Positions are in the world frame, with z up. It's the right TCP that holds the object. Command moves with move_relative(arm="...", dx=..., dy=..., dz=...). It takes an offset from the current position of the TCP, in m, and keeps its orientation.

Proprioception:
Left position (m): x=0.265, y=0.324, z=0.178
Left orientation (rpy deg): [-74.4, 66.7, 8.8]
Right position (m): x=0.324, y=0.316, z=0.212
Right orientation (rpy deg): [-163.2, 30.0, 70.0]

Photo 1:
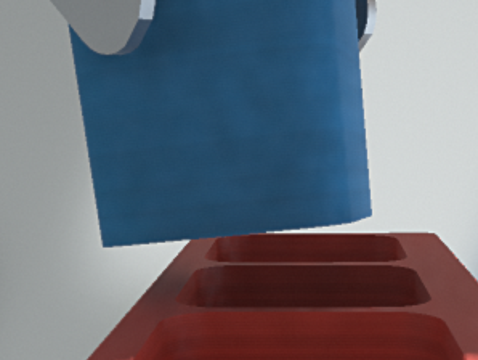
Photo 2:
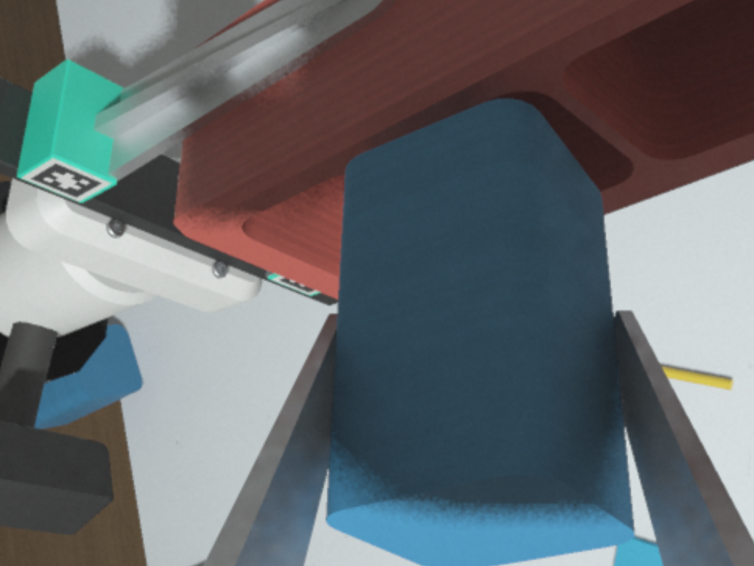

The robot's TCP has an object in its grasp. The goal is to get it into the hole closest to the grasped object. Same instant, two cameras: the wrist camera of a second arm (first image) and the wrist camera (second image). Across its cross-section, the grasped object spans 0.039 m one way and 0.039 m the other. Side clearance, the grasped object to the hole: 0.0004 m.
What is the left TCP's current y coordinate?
0.324 m
